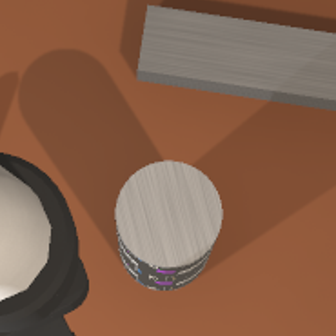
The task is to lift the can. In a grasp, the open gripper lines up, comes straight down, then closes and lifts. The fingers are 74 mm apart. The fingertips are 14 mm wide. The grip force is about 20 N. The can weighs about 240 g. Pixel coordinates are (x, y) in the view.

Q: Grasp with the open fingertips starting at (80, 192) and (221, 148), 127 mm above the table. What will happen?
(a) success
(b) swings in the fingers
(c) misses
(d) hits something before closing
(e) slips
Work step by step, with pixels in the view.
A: Way in: clear.
The fingers overlap it by 7 mm from their tips.
They meet a corner or a slope.
That's too steep for friction to hold.
Answer: e
